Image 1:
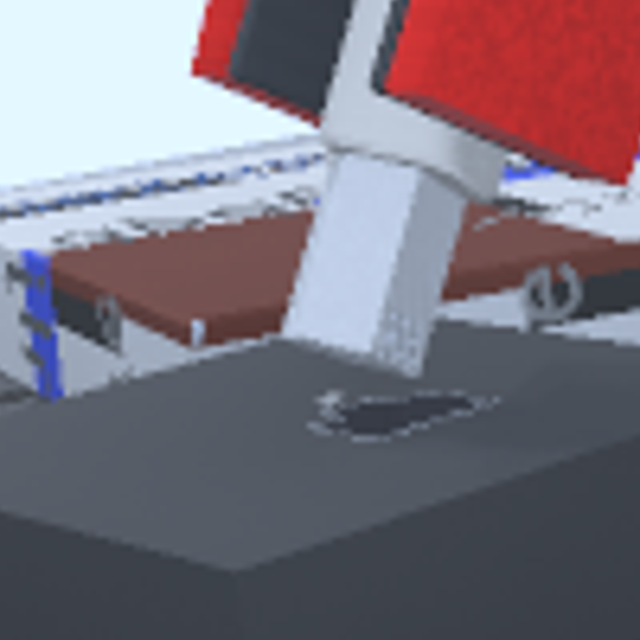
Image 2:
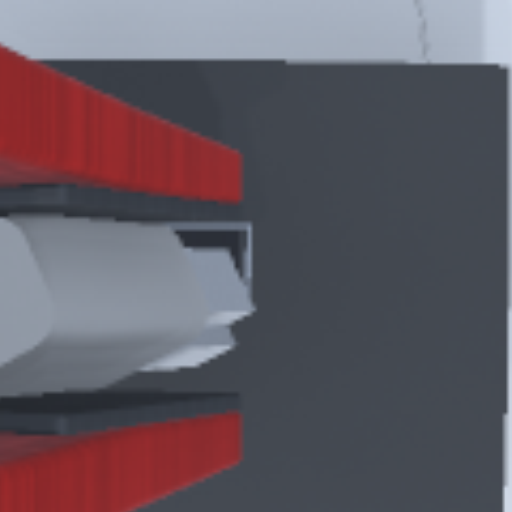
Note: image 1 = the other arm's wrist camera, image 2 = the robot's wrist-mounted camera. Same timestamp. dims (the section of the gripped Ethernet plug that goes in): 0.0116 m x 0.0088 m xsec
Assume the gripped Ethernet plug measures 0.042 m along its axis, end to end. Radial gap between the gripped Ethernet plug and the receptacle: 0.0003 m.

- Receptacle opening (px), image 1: (403, 414)
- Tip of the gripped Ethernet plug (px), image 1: (355, 358)
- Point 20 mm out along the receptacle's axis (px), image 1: (379, 159)
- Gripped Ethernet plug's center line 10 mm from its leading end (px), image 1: (389, 235)
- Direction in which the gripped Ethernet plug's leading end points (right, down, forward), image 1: [-0.26, 0.96, -0.10]
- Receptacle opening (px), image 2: (186, 263)
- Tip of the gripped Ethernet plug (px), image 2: (194, 306)
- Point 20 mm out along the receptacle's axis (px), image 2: (192, 266)
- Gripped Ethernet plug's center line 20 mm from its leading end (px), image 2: (101, 307)
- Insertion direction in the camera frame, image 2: [0.03, -0.03, 1.00]
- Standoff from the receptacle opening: 4.2 mm
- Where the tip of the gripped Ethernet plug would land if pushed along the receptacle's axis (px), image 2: (193, 304)
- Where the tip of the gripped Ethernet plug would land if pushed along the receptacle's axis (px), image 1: (360, 410)

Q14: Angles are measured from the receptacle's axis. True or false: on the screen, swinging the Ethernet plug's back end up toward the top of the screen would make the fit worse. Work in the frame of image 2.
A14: True

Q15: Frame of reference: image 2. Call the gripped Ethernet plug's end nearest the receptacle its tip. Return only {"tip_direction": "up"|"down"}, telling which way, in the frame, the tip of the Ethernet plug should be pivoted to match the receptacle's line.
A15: {"tip_direction": "up"}

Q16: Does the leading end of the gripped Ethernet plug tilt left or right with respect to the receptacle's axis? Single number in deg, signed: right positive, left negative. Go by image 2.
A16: 27

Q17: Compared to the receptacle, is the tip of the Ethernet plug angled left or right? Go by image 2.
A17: Right.

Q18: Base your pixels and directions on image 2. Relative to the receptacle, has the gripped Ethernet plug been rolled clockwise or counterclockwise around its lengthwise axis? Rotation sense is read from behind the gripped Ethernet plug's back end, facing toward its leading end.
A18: Counterclockwise

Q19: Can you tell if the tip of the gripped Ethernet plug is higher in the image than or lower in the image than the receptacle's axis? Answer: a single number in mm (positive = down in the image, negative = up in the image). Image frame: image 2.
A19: 4.2

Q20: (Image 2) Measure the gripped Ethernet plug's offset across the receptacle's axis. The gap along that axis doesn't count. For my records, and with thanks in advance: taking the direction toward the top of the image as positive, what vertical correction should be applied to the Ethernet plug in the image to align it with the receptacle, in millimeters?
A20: +4.2 mm

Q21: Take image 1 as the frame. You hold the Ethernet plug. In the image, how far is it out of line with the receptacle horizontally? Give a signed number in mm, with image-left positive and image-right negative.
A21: +3.3 mm

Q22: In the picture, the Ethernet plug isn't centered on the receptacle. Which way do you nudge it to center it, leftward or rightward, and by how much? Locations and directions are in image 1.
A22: Rightward, 3.3 mm
